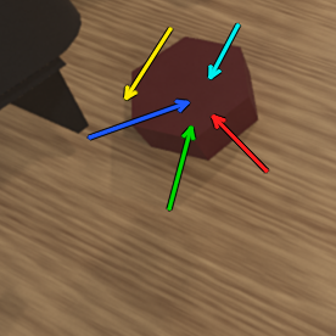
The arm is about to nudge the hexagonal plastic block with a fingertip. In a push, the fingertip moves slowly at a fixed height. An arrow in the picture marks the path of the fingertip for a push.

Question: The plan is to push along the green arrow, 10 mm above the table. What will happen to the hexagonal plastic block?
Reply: It slides along with almost no turn.
